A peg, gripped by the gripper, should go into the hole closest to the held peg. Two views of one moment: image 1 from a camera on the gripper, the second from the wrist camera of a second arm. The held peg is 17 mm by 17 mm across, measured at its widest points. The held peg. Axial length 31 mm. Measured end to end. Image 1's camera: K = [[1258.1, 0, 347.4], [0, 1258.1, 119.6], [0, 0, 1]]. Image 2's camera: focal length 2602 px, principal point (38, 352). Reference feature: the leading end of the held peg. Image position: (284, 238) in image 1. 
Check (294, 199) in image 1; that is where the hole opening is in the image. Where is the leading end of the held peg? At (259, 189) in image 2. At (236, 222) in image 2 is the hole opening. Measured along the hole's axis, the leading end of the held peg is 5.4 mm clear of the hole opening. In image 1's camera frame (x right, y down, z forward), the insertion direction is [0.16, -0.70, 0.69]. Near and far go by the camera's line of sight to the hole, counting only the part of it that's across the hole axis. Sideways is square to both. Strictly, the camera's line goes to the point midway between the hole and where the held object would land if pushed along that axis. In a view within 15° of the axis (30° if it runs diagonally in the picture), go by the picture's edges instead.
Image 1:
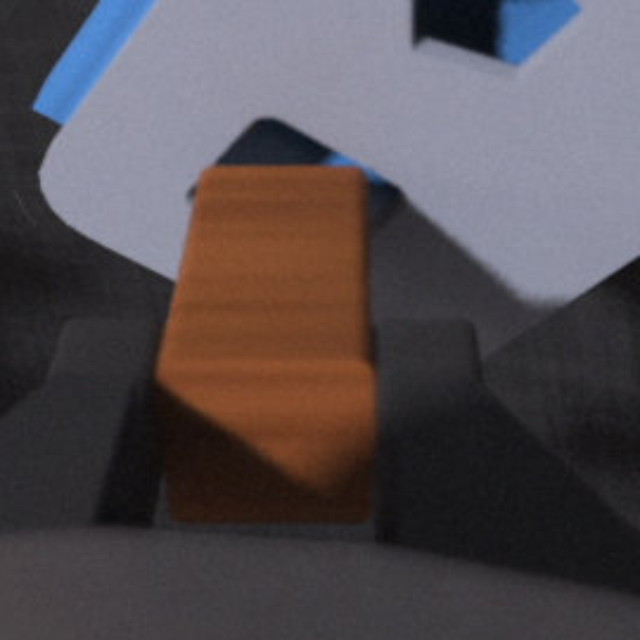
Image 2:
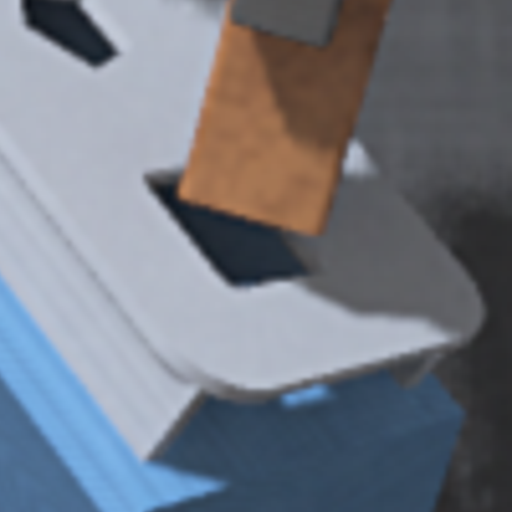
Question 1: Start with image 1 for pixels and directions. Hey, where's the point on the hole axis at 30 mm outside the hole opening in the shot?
(231, 449)
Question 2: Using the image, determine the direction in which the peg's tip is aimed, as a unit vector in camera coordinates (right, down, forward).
[0.00, -0.45, 0.89]
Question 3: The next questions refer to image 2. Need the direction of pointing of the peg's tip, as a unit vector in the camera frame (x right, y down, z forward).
[-0.21, 0.86, 0.46]
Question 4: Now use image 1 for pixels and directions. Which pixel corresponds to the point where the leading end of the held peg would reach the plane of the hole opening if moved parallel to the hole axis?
(294, 199)
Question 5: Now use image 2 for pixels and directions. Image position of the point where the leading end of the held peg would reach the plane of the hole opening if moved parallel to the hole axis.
(235, 222)
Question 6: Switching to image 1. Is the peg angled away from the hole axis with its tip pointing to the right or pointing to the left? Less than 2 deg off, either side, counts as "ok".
left
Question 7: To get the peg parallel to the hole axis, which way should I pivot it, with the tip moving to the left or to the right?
right
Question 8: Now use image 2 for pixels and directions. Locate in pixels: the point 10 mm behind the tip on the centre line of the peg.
(281, 111)
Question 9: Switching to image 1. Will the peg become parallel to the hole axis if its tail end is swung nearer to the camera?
no
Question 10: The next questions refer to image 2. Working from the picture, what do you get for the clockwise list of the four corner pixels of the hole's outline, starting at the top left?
(141, 176), (240, 160), (329, 268), (232, 289)
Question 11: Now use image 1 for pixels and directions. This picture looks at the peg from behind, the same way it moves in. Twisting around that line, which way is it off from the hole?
Counterclockwise.
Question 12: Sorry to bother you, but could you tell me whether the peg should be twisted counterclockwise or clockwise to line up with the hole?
Clockwise
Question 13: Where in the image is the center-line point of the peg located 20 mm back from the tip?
(274, 358)
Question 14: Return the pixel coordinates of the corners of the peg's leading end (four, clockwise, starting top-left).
(197, 166), (367, 166), (366, 306), (206, 306)
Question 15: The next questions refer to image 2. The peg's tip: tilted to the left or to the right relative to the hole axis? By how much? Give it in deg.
20 deg right
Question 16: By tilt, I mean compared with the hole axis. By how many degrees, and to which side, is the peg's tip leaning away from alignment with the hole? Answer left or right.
20 degrees, right
